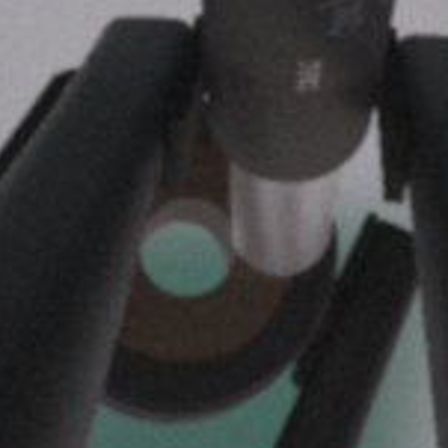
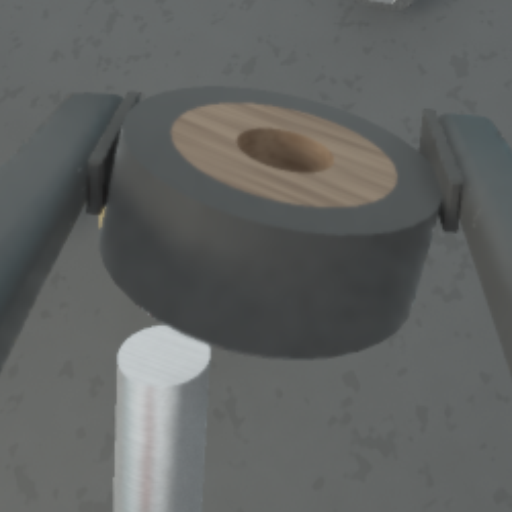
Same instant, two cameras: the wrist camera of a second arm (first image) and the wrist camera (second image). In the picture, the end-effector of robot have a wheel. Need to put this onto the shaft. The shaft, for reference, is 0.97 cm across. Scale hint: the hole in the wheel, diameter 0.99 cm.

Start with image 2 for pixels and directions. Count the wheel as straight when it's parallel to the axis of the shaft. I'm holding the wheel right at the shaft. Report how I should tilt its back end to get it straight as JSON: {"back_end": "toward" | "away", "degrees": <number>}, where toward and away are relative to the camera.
{"back_end": "toward", "degrees": 3}
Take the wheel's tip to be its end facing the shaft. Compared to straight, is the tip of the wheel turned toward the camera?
Yes
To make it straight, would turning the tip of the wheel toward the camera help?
No
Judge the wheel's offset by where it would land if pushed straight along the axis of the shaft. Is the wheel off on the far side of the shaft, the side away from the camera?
No
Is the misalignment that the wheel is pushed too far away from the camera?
No
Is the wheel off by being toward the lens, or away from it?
Toward the lens, 3.0 mm.
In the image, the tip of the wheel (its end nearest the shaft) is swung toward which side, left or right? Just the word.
left
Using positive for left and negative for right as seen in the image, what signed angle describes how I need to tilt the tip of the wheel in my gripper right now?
-9°
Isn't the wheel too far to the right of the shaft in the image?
Yes
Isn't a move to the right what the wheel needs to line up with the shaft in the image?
No
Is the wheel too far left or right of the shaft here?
right
